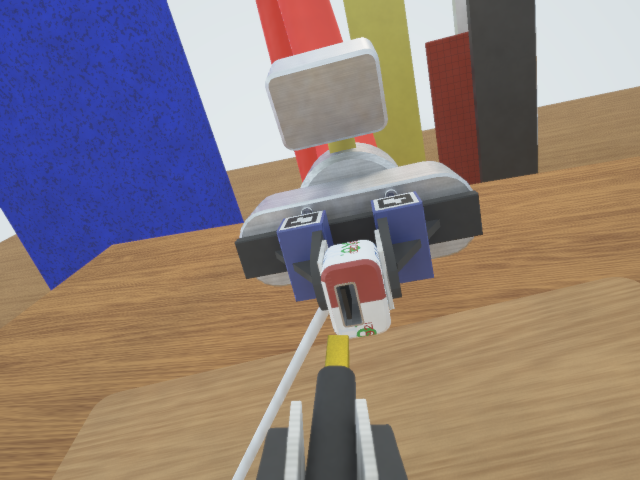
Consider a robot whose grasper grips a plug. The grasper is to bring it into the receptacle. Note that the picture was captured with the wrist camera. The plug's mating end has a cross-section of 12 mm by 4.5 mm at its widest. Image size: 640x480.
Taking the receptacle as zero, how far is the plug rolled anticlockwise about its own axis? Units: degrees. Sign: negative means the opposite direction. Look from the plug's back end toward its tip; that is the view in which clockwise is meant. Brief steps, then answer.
Across its tip, its midline runs from [328, 358] to [349, 358]
Matched to the receptacle, that would run from [328, 359] to [349, 356]
So it's rolled about 11° clockwise
Answer: -11
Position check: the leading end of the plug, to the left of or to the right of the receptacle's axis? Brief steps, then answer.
Tip at [338, 358], receptacle at [349, 305]
Gap along the axis ≈ 25.0 mm
Pushed straight in, it lands at [341, 302]
Its miss has a component of 7.9 px to the left
Scale that way ≈ 3.66 px/mm
Offset = 7.9 / 3.66 = 2.2 mm
Answer: Left
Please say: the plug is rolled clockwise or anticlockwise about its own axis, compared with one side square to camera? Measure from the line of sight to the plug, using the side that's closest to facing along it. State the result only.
Anticlockwise
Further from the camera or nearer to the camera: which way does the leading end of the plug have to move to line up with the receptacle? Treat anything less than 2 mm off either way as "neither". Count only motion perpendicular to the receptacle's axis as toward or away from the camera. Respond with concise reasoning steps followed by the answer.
Tip at [338, 358], receptacle at [349, 305]
Gap along the axis ≈ 25.0 mm
Pushed straight in, it lands at [341, 302]
Its miss has a component of 2.6 px nearer to the camera
Scale that way ≈ 3.24 px/mm
Offset = 2.6 / 3.24 = 0.8 mm
Answer: neither
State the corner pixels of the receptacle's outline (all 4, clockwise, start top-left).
[335, 286], [353, 283], [362, 323], [345, 326]
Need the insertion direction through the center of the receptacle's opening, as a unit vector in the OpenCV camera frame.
[0.07, -0.34, 0.94]
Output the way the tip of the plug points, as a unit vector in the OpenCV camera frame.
[0.07, -0.34, 0.94]
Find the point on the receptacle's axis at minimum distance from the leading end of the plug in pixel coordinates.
[348, 362]
